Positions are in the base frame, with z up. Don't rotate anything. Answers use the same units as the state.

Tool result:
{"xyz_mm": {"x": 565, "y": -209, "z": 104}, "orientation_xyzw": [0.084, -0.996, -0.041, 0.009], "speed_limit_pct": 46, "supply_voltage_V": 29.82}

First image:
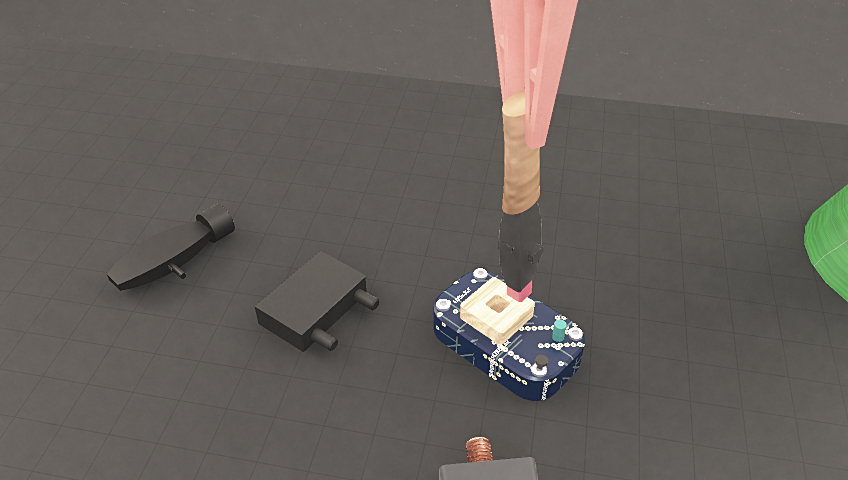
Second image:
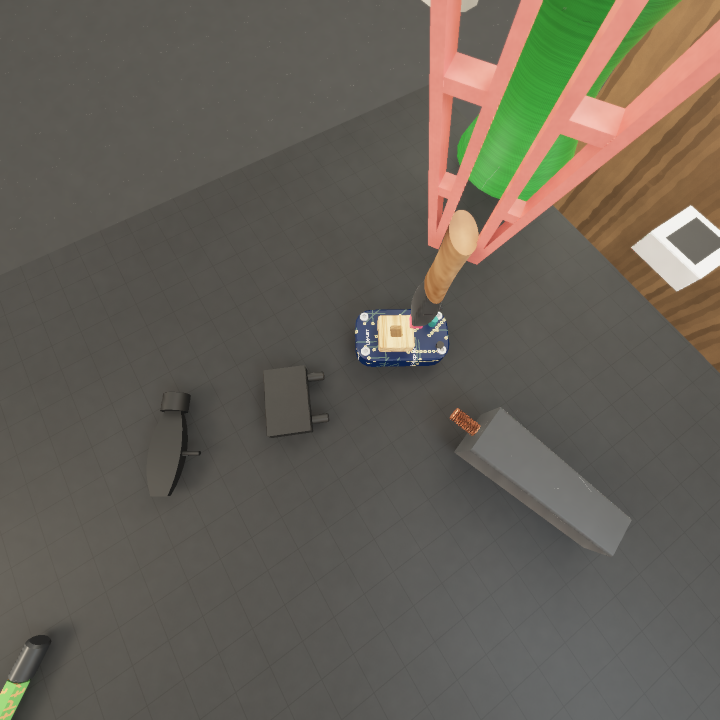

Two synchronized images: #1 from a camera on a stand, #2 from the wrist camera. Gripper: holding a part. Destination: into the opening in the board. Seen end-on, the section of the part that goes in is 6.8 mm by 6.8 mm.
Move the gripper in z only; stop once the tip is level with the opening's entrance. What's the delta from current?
{"x": 0, "y": 0, "z": -12}

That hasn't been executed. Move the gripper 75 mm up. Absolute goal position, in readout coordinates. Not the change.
{"x": 565, "y": -209, "z": 179}
